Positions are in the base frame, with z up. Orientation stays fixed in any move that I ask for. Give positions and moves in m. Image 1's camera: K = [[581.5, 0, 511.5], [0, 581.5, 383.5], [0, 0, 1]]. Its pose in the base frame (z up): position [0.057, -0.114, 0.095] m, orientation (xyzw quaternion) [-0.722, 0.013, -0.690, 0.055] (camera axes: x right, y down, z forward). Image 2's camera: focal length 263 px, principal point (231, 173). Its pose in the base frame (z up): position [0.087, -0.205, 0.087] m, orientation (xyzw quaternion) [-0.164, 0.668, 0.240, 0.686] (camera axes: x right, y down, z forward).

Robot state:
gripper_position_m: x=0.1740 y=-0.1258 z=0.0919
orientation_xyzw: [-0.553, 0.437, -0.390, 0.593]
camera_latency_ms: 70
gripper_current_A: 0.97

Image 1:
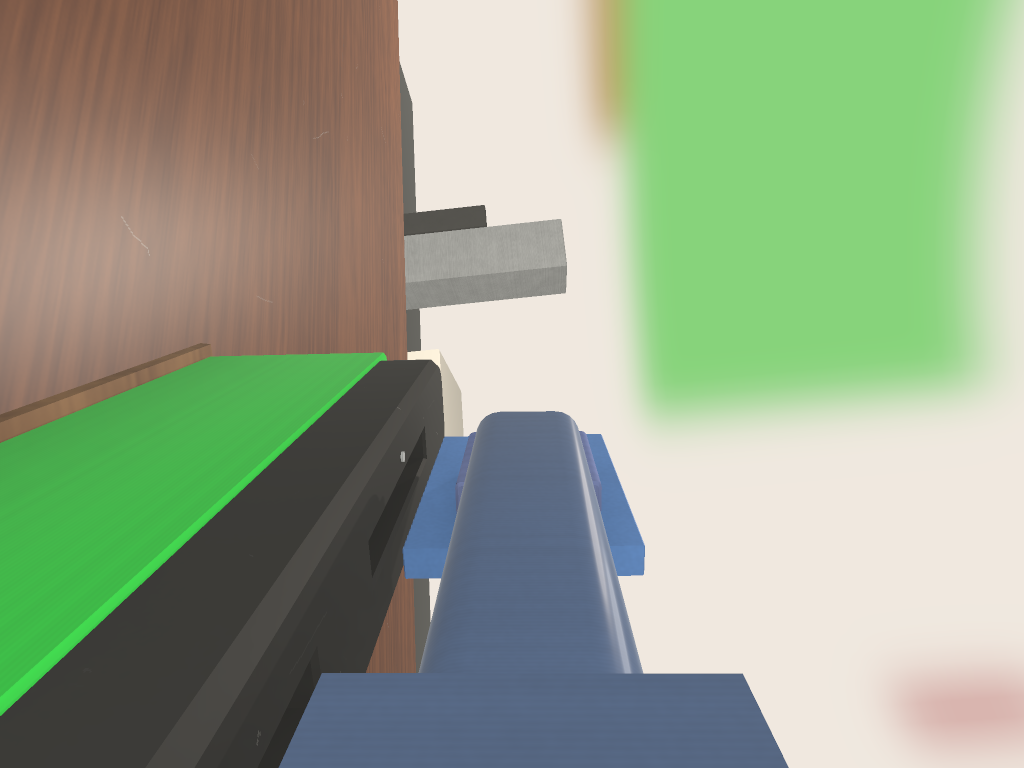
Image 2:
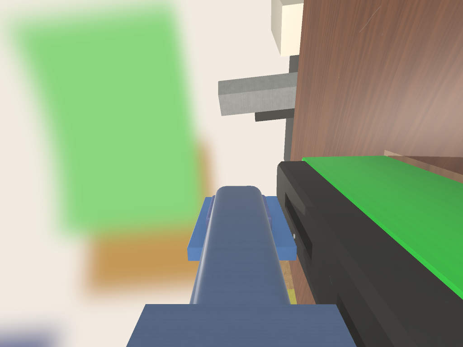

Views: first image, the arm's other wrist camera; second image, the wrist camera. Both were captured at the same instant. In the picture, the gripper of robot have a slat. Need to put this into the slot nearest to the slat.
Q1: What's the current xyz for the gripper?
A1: x=0.1740 y=-0.1258 z=0.0919
